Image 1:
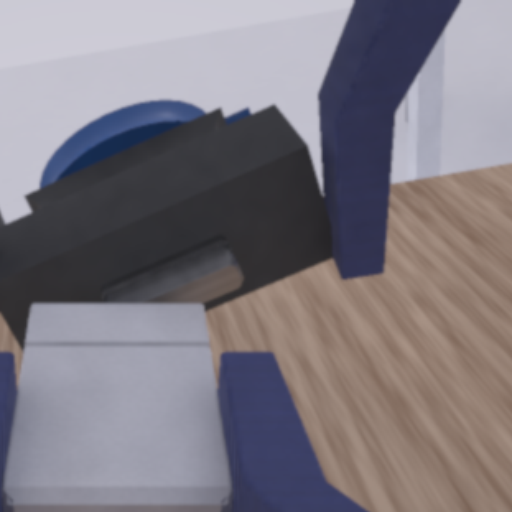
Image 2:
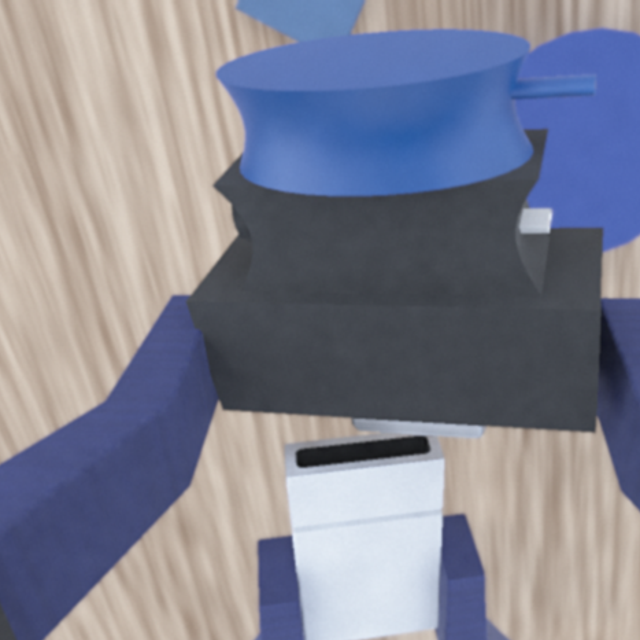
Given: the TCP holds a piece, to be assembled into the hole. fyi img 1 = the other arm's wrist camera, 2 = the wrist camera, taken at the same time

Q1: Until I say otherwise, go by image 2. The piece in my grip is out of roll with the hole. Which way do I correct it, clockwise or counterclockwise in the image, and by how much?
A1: Counterclockwise, by 23°.
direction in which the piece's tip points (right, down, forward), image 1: [0.12, 0.59, -0.80]
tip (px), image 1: [176, 301]
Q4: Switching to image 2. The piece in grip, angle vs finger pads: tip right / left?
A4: right
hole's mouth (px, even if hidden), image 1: [117, 328]
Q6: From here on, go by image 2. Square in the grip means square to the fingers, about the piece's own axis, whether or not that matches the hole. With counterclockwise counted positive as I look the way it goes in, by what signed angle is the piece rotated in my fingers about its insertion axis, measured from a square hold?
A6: -12°
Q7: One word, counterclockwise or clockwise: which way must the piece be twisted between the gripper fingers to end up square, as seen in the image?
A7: counterclockwise
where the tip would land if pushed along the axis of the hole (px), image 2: [419, 451]
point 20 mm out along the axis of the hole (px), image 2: [359, 351]
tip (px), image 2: [419, 425]
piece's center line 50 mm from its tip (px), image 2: [376, 127]
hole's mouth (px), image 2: [363, 451]
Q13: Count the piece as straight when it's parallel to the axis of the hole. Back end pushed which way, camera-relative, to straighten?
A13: Away from the camera.
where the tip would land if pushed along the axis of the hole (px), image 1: [178, 318]
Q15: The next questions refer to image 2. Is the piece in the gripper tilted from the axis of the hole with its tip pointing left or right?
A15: right
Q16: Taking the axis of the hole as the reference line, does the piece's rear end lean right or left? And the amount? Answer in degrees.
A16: left, 7°
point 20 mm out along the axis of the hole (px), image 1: [117, 270]
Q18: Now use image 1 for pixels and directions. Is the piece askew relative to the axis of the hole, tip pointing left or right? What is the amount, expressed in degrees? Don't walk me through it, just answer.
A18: right, 7°
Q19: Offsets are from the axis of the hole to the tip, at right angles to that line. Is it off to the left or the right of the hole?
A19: right
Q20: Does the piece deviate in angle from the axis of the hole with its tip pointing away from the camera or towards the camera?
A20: away
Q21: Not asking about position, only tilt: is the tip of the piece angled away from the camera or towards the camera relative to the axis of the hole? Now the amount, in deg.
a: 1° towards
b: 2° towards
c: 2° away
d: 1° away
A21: c
